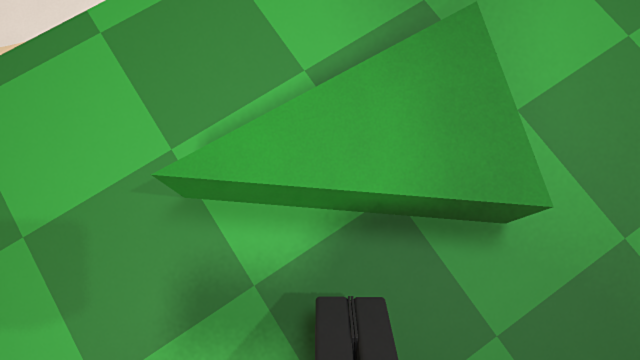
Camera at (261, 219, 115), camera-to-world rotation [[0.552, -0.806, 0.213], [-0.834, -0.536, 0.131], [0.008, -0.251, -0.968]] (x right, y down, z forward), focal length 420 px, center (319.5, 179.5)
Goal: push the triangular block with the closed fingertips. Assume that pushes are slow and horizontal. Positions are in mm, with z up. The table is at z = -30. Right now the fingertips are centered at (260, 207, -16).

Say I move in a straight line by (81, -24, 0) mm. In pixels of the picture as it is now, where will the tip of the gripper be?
(540, 144)

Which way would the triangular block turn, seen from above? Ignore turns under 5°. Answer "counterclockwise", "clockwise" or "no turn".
counterclockwise

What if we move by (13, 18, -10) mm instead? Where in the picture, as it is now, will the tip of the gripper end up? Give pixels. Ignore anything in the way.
(321, 247)

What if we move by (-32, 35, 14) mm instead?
(175, 349)
